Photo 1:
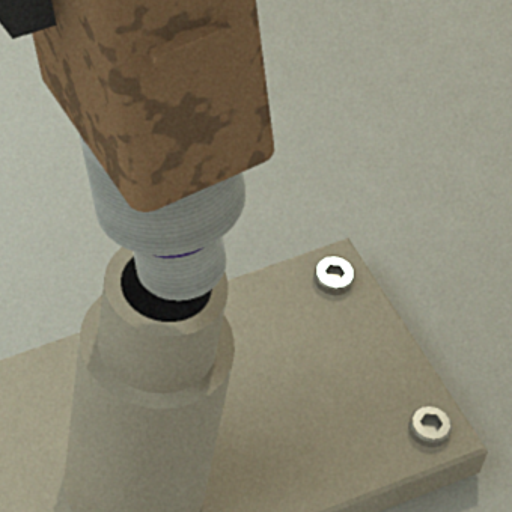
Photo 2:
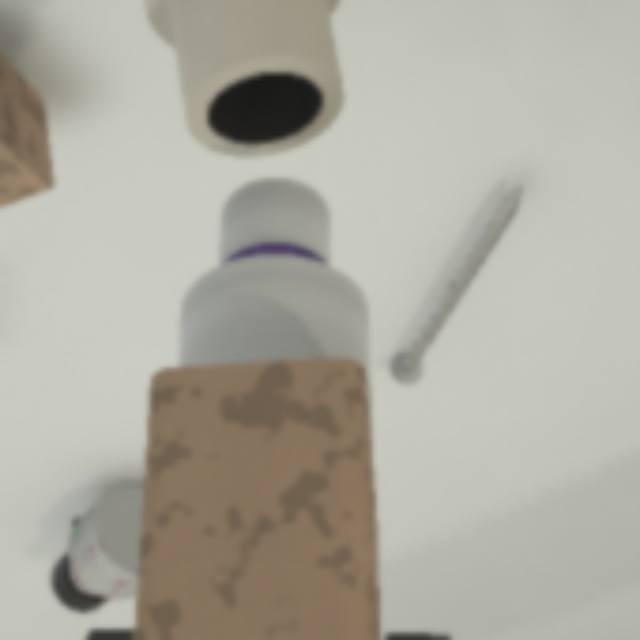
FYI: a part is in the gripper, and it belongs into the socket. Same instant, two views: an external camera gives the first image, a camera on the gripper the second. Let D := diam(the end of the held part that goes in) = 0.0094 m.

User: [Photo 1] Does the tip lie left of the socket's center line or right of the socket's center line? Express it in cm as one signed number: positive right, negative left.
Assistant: 0.14
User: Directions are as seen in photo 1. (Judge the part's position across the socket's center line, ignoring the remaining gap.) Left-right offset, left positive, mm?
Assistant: -1.4 mm
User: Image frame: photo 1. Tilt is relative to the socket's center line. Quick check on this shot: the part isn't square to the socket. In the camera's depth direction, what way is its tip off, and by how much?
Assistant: Toward the camera, 5°
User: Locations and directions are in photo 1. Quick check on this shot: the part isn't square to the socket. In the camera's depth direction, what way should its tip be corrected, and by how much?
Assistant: Away from the camera, 5°
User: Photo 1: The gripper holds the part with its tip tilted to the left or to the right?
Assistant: The tip is tilted to the right.
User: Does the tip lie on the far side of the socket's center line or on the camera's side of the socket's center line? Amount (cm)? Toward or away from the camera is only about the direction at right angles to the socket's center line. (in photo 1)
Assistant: Camera's side, 0.31 cm
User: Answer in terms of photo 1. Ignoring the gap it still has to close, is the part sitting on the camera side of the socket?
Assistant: Yes
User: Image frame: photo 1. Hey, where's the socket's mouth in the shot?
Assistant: (166, 284)
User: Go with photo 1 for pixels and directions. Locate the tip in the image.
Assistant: (182, 267)
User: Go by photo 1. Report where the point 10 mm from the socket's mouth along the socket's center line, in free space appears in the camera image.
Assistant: (174, 229)
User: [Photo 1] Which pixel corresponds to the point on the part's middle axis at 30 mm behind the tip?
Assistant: (145, 59)
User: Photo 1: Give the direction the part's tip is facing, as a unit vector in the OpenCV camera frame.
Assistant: [0.18, 0.70, 0.69]
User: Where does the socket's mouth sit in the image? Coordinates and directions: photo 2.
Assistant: (265, 109)
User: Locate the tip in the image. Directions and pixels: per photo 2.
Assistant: (275, 214)
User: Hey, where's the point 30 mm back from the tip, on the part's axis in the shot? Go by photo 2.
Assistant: (272, 532)
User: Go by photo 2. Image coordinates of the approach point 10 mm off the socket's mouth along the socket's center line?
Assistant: (283, 215)
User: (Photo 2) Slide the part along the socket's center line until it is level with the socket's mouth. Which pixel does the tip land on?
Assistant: (262, 134)
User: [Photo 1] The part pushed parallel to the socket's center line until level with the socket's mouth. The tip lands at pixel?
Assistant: (175, 309)
